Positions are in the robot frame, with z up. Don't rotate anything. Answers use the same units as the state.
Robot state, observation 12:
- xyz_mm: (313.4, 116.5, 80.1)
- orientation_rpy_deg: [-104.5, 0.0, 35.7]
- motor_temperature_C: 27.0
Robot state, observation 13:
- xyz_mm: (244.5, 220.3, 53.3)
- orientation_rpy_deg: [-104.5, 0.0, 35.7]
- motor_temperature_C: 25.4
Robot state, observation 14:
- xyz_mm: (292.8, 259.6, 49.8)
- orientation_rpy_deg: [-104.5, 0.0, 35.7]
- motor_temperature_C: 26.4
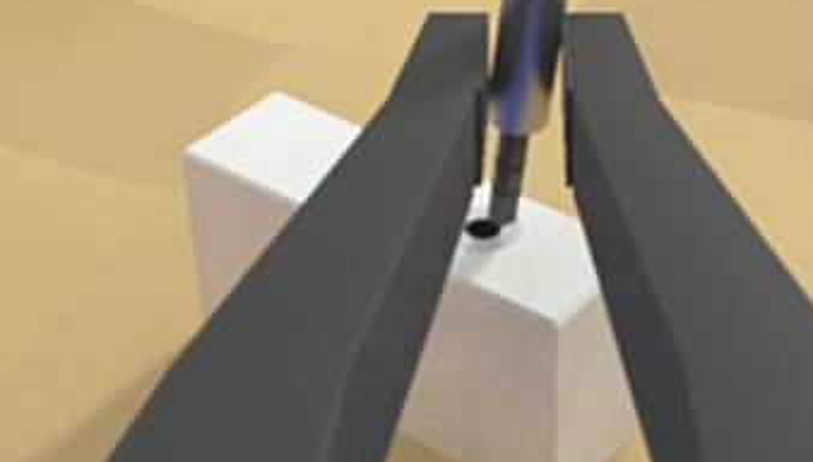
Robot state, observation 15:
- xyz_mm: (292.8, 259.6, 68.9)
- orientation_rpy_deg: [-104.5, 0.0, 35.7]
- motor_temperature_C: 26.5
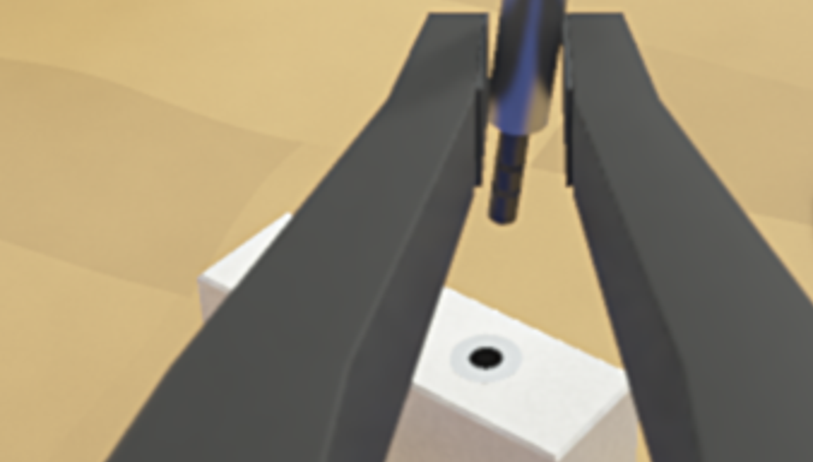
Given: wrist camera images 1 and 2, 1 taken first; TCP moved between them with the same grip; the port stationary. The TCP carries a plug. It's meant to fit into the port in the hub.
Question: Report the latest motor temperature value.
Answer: 26.5 C
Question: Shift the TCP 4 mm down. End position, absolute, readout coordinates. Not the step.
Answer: (292.8, 259.6, 64.9)
